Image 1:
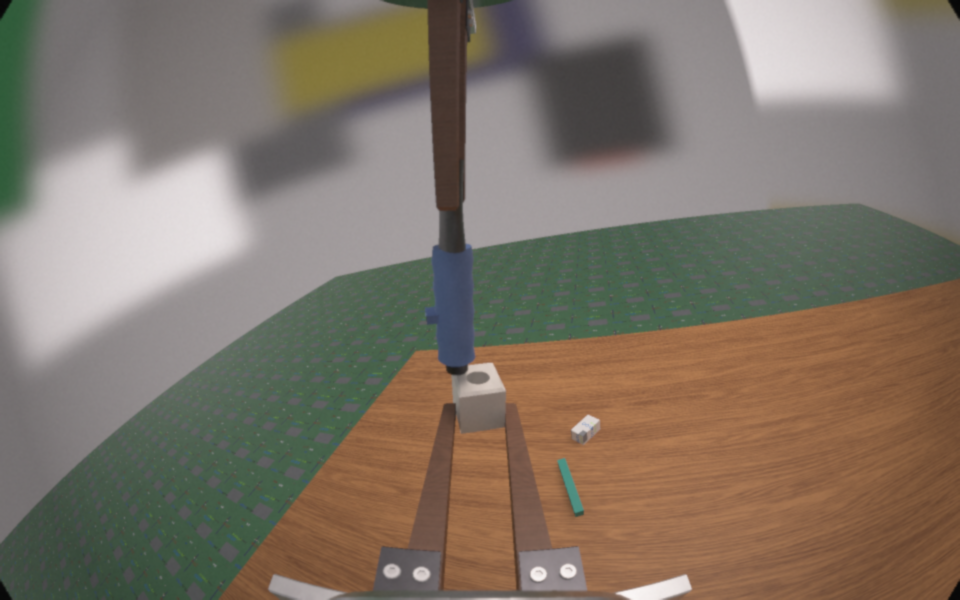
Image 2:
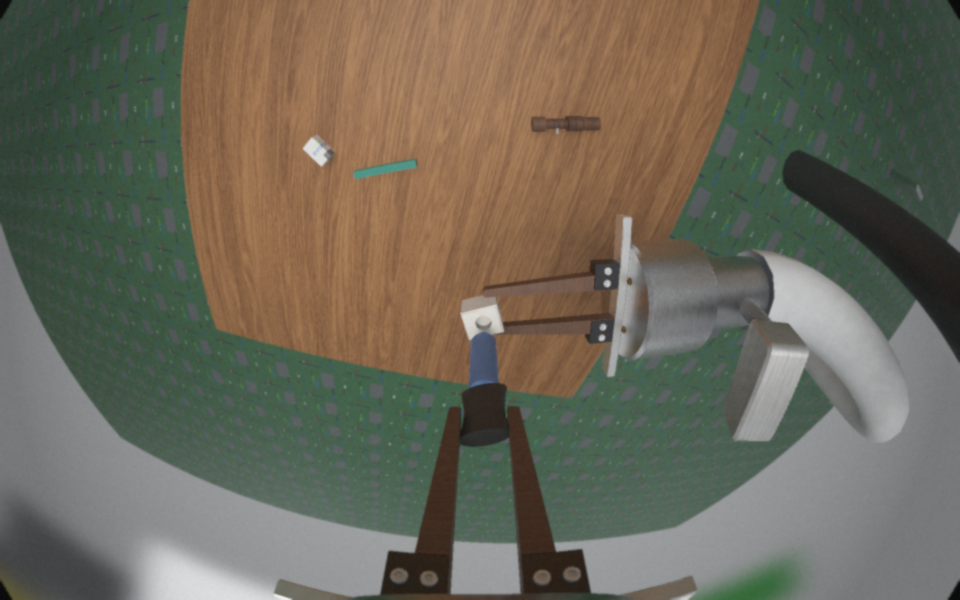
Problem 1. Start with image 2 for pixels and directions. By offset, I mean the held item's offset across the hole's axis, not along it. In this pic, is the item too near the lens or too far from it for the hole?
Too far

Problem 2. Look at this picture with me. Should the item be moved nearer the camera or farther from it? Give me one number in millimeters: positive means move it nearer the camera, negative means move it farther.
+8.4 mm
